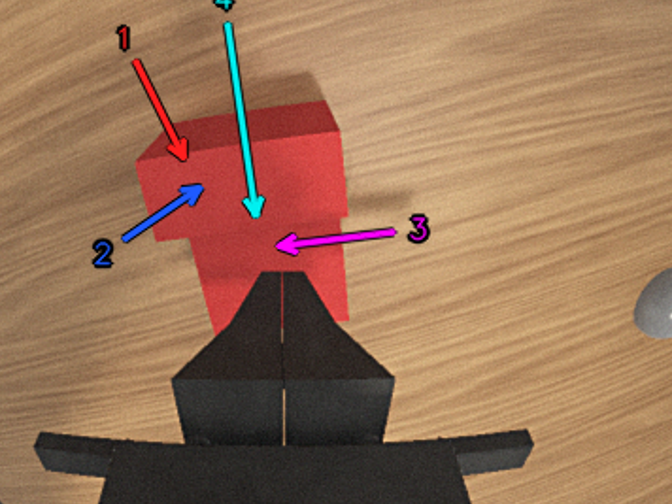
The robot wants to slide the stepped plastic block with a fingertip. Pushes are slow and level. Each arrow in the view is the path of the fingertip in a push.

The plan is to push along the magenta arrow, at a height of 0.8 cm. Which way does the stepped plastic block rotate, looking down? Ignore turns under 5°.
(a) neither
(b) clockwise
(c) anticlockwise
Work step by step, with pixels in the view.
The push goes from [392, 232] to [279, 246].
In the view, it goes mostly left.
The center of mass is at [257, 202]. Projected to the push's height, it's at [258, 193].
The push's line passes below the center of mass.
Pushing left, below the center of mass, turns it clockwise.
Answer: b
